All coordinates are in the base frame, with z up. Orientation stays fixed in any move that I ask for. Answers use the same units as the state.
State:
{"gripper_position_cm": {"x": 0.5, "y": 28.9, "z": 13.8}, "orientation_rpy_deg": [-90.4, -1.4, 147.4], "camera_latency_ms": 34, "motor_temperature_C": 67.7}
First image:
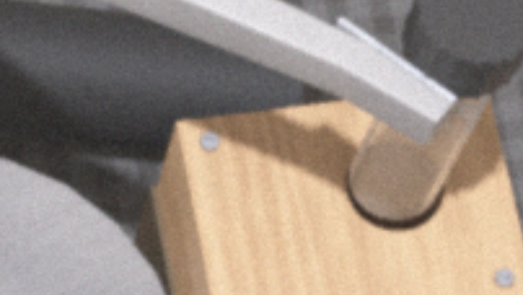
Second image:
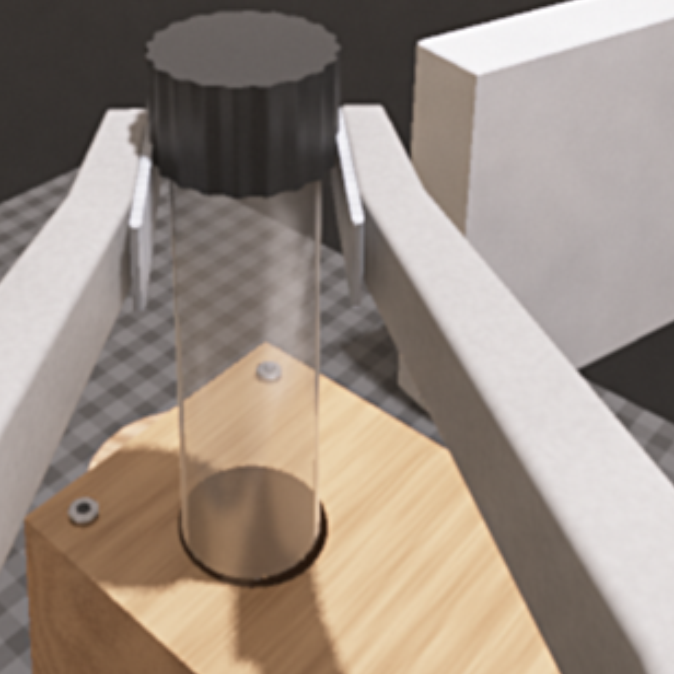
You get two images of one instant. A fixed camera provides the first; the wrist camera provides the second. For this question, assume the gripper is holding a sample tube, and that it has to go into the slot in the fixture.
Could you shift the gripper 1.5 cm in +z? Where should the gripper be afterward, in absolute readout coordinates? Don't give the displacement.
{"x": 0.5, "y": 28.9, "z": 15.3}

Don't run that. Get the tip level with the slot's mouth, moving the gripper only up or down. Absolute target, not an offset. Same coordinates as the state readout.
{"x": 0.5, "y": 28.9, "z": 13.8}
